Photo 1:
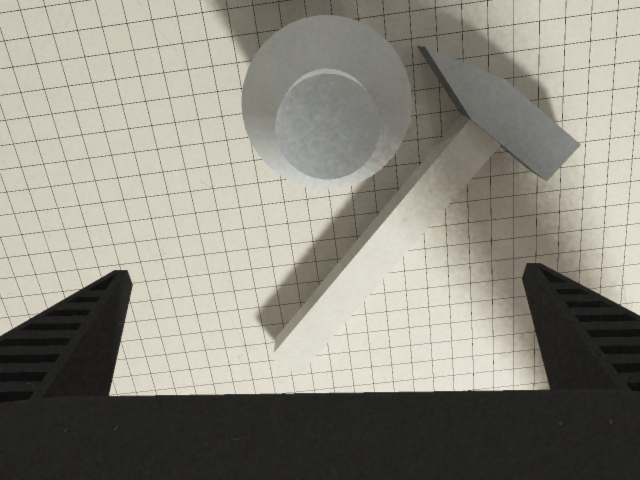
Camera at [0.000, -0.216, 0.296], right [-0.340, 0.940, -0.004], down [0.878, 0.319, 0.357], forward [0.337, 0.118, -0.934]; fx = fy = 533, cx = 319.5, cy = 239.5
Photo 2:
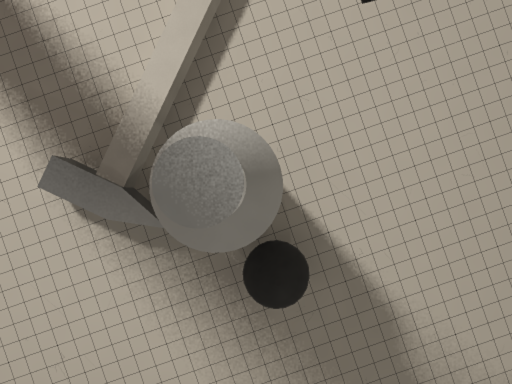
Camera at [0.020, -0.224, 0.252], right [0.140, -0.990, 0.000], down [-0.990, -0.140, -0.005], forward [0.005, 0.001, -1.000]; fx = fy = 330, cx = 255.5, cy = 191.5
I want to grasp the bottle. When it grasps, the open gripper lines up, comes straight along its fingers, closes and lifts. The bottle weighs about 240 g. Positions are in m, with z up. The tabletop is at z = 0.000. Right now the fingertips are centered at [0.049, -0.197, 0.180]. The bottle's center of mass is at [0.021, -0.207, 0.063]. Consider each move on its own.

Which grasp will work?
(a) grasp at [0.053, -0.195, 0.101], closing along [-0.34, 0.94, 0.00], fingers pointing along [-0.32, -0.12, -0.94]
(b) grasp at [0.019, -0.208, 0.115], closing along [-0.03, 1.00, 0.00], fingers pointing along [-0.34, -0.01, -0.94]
(b)

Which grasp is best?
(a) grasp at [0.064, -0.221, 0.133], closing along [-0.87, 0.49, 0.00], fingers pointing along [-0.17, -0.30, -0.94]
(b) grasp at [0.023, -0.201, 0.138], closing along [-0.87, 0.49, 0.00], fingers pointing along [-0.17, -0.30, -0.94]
(b)

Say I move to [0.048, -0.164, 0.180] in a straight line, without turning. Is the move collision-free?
Yes.

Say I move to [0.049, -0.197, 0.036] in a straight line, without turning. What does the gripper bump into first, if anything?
The bottle

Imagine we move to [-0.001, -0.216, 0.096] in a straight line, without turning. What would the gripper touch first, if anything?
The bottle
